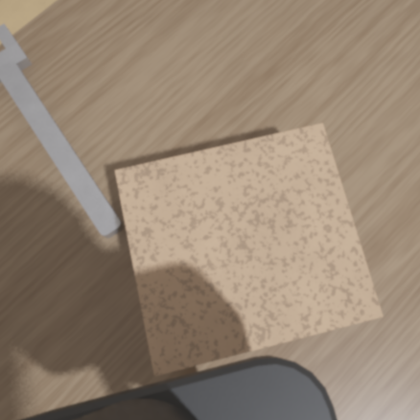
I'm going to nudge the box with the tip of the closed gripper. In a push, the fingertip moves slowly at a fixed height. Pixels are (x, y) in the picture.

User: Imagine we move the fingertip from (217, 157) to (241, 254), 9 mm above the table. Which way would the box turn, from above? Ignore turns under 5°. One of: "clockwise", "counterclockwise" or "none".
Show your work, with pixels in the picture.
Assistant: In the picture, it goes mostly down.
The center of mass is at (244, 253). Projected to the push's height, it's at (245, 260).
The push's line passes through the center of mass.
Pushing down, through the center of mass, slides it with almost no turn.
Answer: none
